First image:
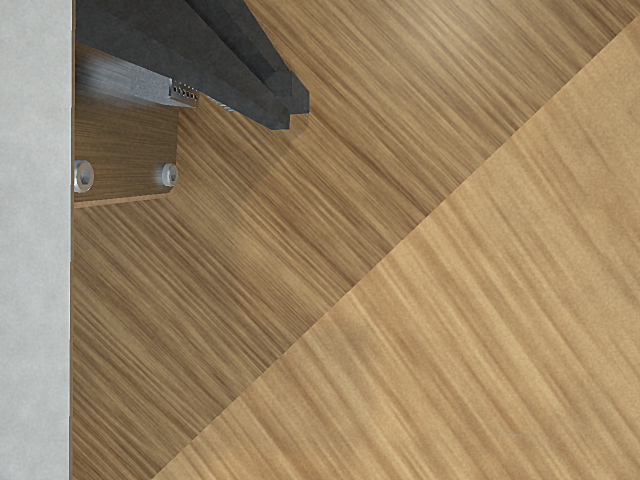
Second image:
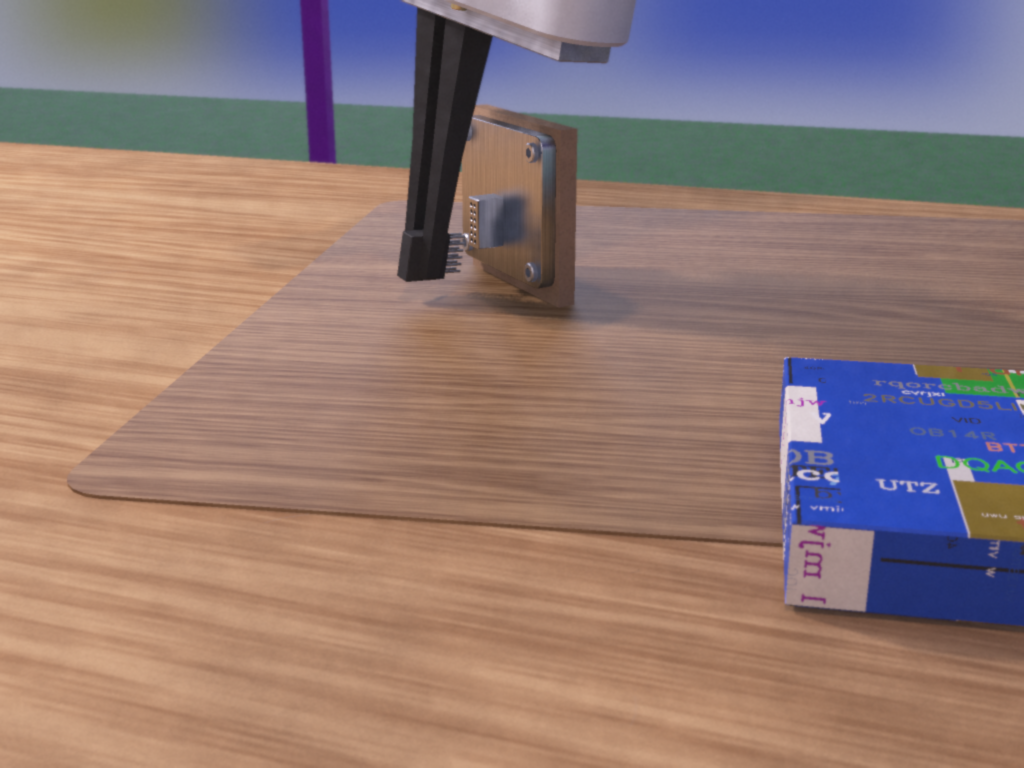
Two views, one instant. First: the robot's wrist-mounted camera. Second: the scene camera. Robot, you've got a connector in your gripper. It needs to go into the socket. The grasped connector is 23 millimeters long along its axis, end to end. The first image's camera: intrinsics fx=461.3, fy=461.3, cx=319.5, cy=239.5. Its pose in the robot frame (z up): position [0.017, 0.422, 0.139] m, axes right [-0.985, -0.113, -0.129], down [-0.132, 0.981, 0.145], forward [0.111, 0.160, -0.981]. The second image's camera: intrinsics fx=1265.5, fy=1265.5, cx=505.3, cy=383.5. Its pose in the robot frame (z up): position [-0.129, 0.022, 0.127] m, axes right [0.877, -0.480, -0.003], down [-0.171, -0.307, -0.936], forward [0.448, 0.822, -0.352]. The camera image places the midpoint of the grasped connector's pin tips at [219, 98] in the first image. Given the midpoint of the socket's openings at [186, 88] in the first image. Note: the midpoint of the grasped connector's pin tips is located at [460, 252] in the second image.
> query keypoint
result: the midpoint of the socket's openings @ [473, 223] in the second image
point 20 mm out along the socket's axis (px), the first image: [264, 96]
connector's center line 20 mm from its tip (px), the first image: [289, 94]
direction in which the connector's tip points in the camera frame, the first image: [-0.97, -0.01, 0.22]
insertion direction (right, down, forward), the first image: [-0.99, -0.13, 0.11]
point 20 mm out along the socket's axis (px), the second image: [421, 229]
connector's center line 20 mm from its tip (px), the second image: [412, 256]
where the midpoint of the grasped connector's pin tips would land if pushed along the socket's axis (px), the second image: [472, 250]
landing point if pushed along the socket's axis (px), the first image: [201, 96]
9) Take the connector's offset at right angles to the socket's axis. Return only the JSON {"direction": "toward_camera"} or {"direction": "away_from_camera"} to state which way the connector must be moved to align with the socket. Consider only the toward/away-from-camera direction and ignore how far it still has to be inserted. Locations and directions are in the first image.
{"direction": "toward_camera"}
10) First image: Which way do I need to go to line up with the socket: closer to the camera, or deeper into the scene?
Closer to the camera.
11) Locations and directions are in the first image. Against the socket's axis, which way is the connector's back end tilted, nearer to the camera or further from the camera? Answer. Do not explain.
nearer
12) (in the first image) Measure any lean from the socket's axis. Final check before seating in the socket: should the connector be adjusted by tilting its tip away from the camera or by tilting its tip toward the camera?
It should be adjusted by tilting its tip 4.5° toward the camera.
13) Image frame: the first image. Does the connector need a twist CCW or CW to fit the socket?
It needs a 7.8° twist CCW.
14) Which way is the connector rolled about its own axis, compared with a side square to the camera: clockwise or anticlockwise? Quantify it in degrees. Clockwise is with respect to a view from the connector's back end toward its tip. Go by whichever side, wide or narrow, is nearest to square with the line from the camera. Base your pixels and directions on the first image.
clockwise, 17.9°
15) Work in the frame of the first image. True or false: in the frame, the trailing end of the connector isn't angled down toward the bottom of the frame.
True
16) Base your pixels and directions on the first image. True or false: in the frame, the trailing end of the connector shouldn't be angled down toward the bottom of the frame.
False
